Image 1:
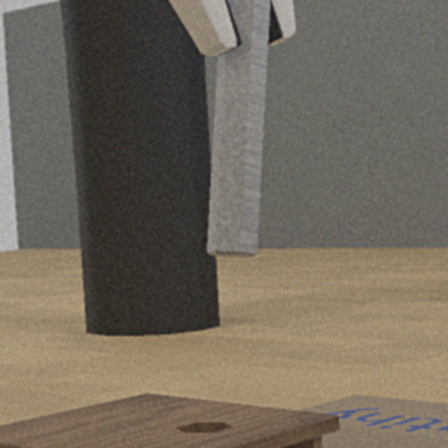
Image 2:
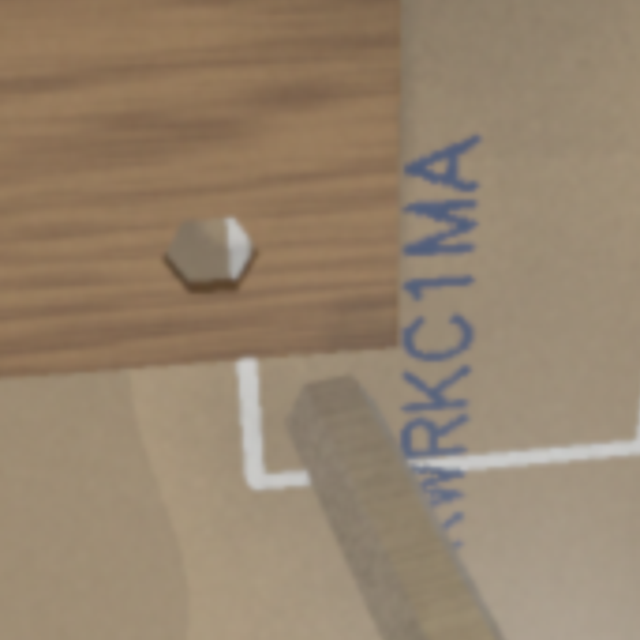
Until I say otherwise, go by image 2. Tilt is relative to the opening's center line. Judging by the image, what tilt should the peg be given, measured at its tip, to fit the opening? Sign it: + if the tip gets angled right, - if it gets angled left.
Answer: 10°
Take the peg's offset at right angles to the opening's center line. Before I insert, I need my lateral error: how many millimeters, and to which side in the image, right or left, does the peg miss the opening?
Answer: 11 mm, right
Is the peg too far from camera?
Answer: Yes
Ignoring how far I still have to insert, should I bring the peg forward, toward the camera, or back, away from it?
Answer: I should bring it forward.
